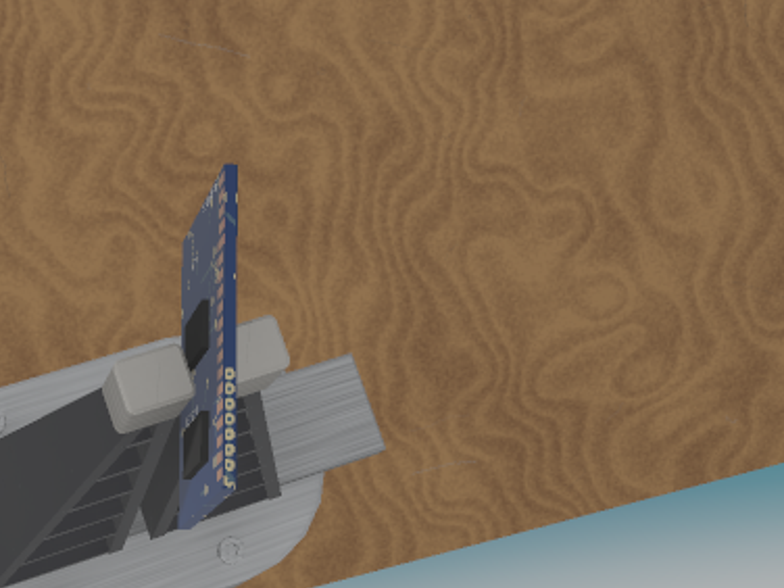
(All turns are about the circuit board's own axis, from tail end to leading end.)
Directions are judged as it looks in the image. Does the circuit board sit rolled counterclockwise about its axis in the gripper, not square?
No
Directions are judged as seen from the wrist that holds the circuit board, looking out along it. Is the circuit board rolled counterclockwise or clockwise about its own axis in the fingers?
Counterclockwise
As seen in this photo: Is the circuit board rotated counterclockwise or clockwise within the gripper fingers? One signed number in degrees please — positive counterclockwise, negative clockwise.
-19.4
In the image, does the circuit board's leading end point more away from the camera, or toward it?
Toward
